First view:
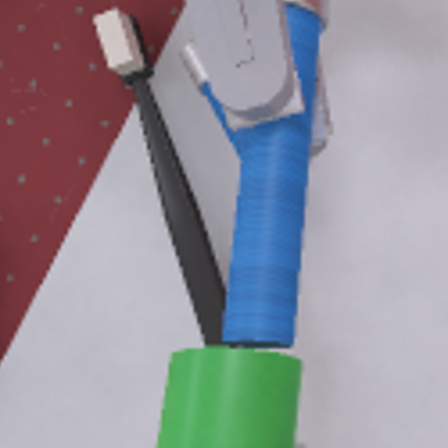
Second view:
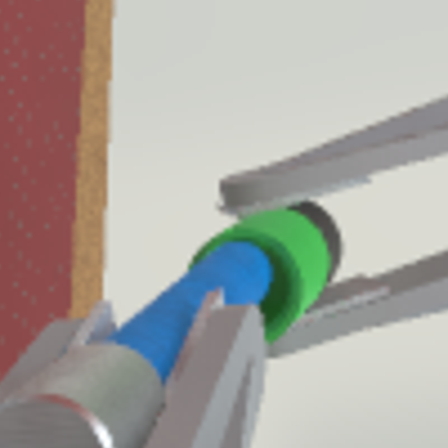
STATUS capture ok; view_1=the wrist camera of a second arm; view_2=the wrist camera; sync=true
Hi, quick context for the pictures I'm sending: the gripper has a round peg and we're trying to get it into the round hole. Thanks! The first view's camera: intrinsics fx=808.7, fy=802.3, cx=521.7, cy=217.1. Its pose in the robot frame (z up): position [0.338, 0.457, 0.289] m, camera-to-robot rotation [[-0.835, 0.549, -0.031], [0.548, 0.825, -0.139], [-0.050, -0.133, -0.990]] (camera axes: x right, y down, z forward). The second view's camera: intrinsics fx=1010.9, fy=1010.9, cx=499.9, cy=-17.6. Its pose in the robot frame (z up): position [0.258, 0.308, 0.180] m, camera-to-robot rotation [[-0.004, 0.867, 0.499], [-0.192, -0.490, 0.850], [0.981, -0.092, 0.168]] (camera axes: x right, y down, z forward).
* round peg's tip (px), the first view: (258, 344)
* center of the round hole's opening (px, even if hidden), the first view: (238, 360)
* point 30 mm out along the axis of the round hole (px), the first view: (260, 187)
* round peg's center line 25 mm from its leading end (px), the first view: (272, 195)
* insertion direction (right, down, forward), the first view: [0.00, 0.93, -0.36]
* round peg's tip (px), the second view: (236, 275)
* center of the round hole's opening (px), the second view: (243, 289)
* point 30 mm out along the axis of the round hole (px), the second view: (171, 350)
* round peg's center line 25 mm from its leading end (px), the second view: (192, 319)
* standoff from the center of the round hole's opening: 2 mm
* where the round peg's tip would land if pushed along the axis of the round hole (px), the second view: (241, 271)
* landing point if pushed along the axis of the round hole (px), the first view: (256, 360)
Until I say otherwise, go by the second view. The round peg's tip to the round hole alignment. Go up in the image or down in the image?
down
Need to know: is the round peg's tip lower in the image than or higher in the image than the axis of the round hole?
higher
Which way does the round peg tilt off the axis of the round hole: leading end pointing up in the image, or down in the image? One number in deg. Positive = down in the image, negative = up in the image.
+1
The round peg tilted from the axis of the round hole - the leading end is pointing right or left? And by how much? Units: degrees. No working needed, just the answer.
5 degrees left
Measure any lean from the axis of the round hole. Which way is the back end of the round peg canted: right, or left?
It's canted right.
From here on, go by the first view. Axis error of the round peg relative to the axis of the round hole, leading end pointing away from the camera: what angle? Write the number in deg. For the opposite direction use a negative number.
+5
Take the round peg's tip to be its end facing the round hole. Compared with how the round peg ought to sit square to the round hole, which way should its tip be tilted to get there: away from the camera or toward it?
Toward it
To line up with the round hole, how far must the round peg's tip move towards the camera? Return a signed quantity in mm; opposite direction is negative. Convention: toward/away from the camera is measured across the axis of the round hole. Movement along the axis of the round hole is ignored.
-1
